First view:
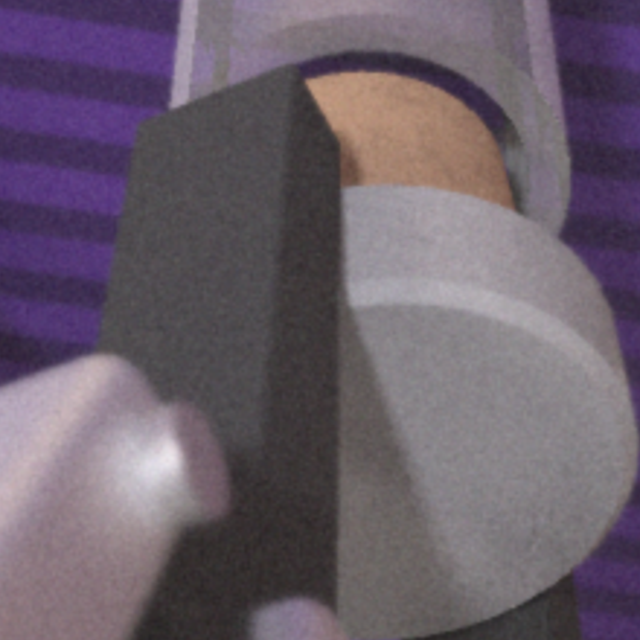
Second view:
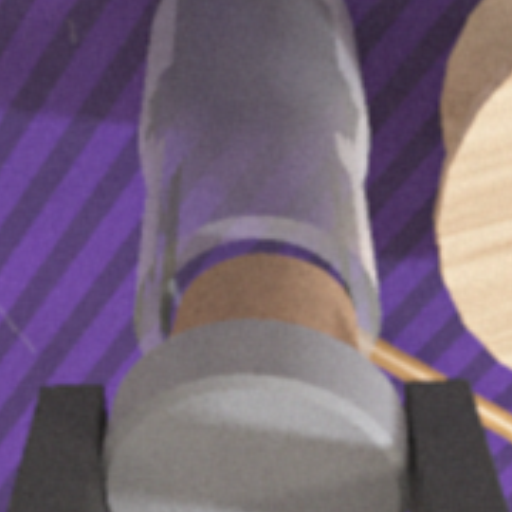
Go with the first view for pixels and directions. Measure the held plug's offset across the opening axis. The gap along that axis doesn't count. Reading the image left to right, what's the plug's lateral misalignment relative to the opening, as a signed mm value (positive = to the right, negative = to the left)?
-0.7 mm
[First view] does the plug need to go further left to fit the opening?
no
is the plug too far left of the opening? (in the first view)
yes
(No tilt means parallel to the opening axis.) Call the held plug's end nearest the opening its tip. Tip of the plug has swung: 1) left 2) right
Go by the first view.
1
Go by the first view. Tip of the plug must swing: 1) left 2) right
2
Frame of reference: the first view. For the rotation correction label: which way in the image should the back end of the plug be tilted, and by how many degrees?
Left, 3.0°
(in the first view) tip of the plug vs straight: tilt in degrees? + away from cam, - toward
-2.8°
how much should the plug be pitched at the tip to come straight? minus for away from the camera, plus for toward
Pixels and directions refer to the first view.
-2.8°
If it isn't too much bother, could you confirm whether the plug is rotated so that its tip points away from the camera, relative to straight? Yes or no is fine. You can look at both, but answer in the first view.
No
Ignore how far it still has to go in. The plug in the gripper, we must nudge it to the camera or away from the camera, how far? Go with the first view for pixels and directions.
Away from the camera, 0.8 mm.
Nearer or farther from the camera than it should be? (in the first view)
nearer
